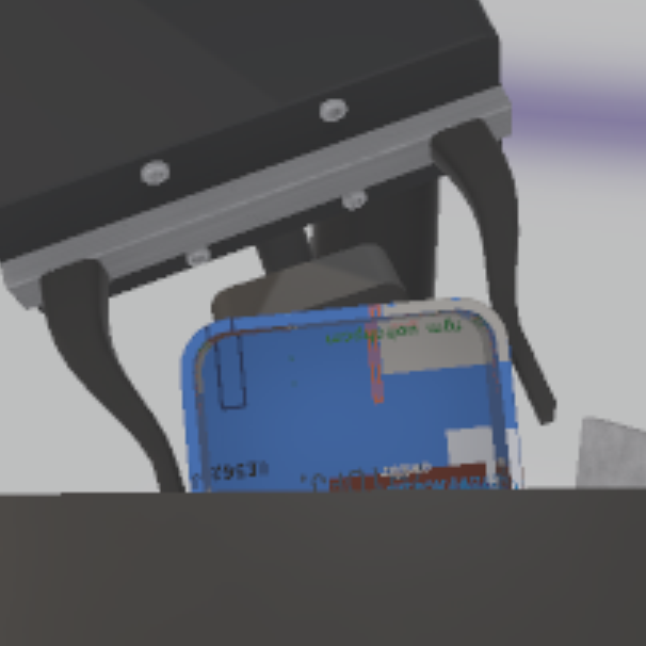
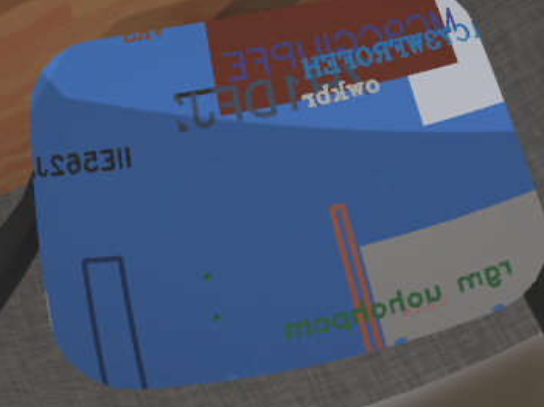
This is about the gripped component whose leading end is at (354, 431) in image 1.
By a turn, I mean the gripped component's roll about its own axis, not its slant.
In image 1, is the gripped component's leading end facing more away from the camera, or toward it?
toward
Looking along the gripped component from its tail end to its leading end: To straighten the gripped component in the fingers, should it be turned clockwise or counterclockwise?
clockwise
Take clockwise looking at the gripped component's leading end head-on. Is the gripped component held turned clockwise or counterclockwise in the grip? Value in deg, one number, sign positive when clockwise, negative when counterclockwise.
15.0
